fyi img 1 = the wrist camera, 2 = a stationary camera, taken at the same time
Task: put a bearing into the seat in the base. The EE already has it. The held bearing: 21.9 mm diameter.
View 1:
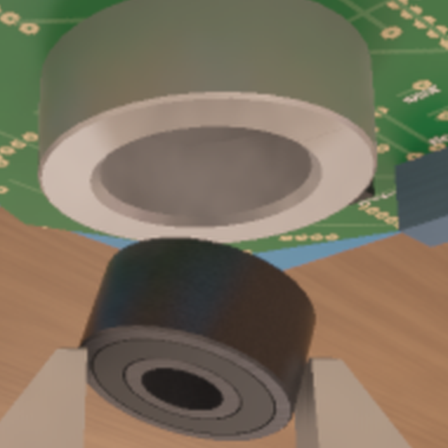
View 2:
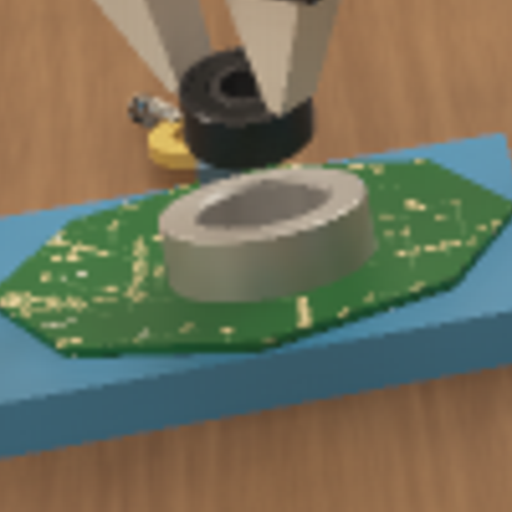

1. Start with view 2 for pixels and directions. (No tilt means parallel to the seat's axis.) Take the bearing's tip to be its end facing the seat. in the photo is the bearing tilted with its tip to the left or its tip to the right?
left

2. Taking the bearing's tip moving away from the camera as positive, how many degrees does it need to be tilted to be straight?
-20°

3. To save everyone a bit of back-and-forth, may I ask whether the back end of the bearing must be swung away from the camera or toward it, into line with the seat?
Away

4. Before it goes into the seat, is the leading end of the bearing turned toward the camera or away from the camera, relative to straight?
away
